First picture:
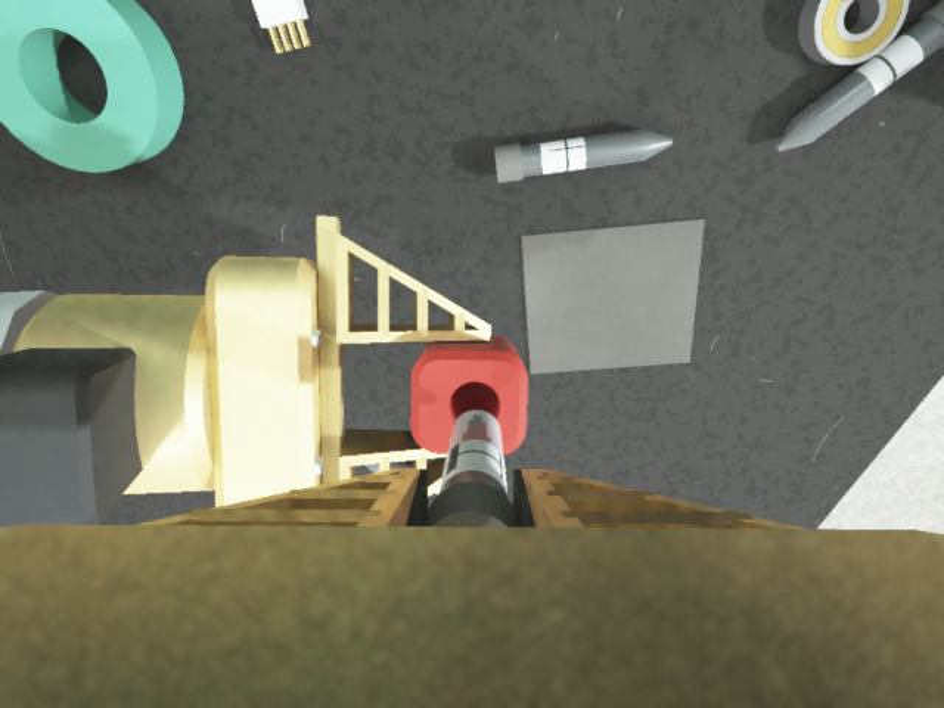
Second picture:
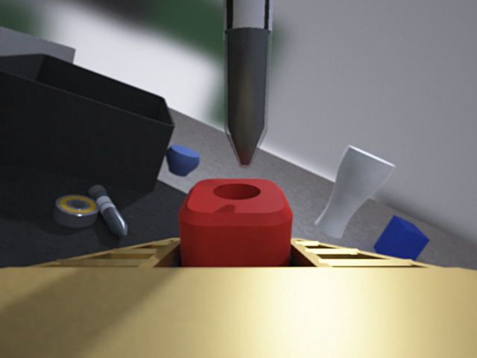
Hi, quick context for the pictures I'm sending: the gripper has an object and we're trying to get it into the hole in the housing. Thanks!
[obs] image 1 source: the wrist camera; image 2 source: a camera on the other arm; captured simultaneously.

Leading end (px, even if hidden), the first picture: [477, 422]
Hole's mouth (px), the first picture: [474, 406]
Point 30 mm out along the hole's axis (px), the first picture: [474, 440]
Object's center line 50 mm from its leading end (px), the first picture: [472, 506]
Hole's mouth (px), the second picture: [236, 190]
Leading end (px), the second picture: [245, 166]
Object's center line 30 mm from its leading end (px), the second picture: [247, 46]
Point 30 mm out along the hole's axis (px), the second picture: [237, 76]
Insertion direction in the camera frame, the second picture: [-0.01, 0.95, 0.30]
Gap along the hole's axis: 0.007 m
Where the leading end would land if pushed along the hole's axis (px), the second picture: [244, 190]
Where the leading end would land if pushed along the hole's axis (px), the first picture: [477, 415]

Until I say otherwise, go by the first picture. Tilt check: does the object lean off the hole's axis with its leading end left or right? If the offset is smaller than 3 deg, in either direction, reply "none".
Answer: none

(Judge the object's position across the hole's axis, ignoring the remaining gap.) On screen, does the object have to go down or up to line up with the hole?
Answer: Up

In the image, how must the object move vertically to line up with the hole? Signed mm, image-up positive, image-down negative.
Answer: +2 mm
